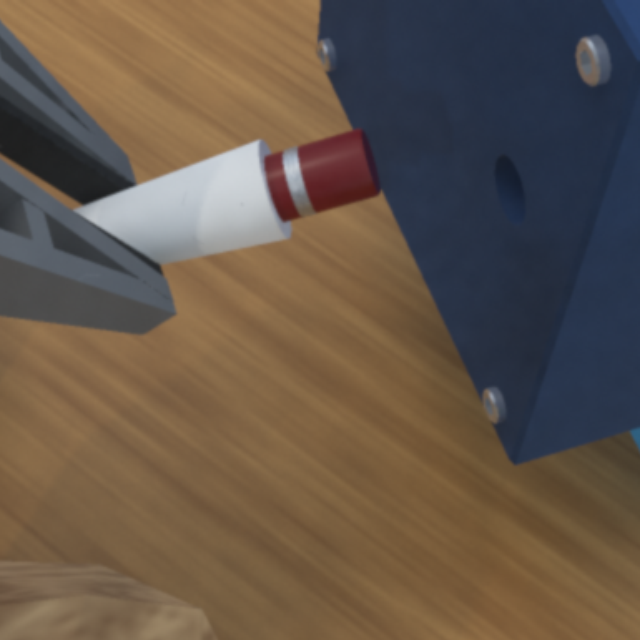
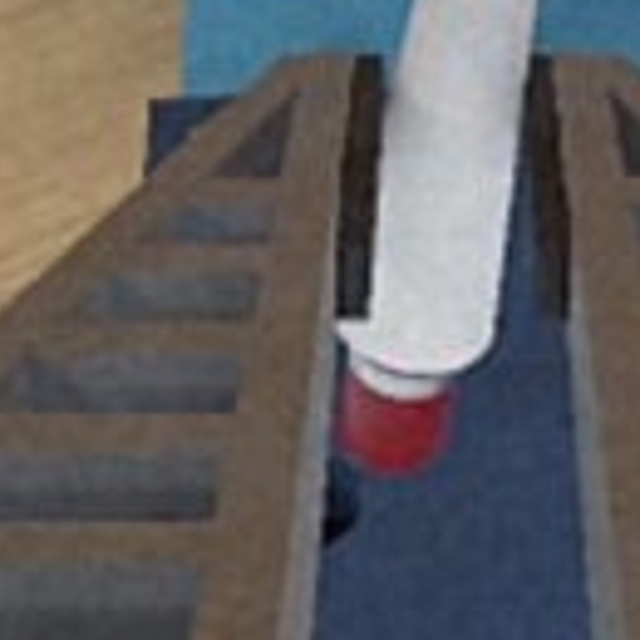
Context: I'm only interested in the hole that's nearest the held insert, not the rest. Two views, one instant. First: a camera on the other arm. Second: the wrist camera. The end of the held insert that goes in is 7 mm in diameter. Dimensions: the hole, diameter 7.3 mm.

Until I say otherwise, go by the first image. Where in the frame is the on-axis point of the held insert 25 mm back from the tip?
(138, 228)

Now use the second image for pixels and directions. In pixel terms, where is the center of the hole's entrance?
(311, 499)

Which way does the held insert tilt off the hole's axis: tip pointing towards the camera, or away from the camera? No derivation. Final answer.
towards

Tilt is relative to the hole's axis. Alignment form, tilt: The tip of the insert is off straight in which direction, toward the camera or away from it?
The tip is off straight by 17.7° toward the camera.

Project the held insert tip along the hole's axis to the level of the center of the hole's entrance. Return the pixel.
(400, 524)

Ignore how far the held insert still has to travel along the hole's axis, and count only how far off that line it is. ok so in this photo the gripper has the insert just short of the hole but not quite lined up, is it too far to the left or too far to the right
too far to the right

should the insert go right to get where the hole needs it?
no

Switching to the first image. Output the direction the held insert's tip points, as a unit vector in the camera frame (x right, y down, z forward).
[0.95, -0.24, -0.21]

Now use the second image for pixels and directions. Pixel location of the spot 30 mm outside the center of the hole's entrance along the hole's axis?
(268, 273)

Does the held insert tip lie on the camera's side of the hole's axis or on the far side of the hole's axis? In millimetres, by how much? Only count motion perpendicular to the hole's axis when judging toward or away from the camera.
camera's side, 3.1 mm

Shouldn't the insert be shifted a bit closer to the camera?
No

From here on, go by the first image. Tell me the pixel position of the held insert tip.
(370, 161)

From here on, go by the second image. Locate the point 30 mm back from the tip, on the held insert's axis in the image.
(464, 59)

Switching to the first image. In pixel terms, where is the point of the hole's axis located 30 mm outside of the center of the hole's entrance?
(226, 266)

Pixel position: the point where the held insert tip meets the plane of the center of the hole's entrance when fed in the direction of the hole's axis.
(489, 130)

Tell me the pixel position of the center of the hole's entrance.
(509, 190)

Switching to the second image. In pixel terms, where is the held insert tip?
(387, 436)
